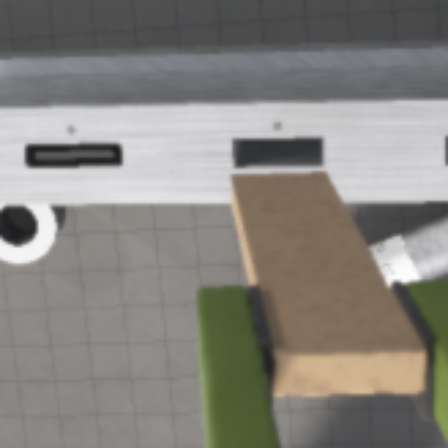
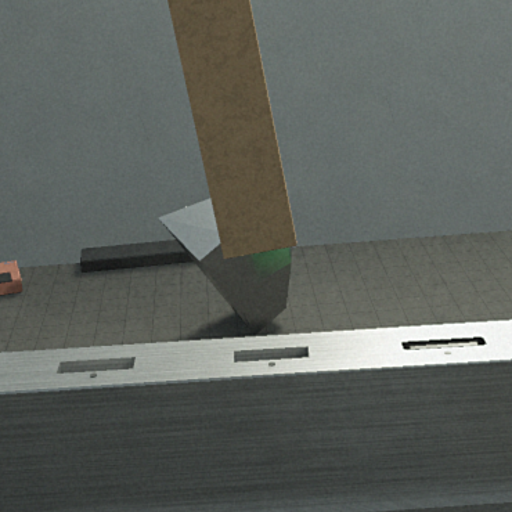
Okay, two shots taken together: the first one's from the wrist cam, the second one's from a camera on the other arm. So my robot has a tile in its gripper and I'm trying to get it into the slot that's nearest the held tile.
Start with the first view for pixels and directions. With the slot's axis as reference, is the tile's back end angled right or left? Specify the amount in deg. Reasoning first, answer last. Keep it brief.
Tip at (278, 186)
50 mm back along its center line: (306, 260)
If it were straight, that would be at (266, 265)
The difference has a component of 40.0 px right
At about 5.9 px/mm, that's 40.0 / 5.9 = 6.8 mm
Its back end leans asin(6.8 / 50) = 8° that way, so its tip points left
=> 8° right

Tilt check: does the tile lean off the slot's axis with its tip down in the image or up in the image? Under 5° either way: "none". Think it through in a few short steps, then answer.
Tip at (278, 186)
50 mm back along its center line: (306, 260)
If it were straight, that would be at (266, 265)
The difference has a component of 6.2 px up in the image
At about 5.51 px/mm, that's 6.2 / 5.51 = 1.1 mm
Its back end leans asin(1.1 / 50) = 1° that way, so its tip points down in the image
=> none

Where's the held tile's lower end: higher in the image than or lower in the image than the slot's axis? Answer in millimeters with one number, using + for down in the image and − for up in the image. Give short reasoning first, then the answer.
Tip at (278, 186), slot at (277, 152)
Gap along the axis ≈ 32.2 mm
Pushed straight in, it lands at (283, 148)
Its miss has a component of 4.0 px up in the image
Scale that way ≈ 4.13 px/mm
Offset = 4.0 / 4.13 = 1.0 mm
=> -1.0

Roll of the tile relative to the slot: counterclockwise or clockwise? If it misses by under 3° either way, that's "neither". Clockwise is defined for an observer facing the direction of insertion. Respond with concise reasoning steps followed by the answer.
Across its tip, its midline runs from (230, 187) to (326, 184)
Matched to the slot, that would run from (230, 188) to (326, 184)
So it's rolled about 1° clockwise
=> neither
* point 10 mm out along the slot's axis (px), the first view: (276, 163)
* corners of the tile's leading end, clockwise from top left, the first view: (230, 174), (326, 171), (326, 198), (230, 201)
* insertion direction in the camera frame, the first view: [0.14, -0.28, 0.95]
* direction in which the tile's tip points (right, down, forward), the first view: [0.00, -0.26, 0.97]
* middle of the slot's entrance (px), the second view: (271, 354)
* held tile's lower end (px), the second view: (260, 248)
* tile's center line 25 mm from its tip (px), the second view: (242, 162)
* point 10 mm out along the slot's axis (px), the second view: (269, 321)
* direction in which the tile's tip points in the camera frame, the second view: [0.17, 0.94, 0.31]
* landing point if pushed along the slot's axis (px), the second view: (266, 355)
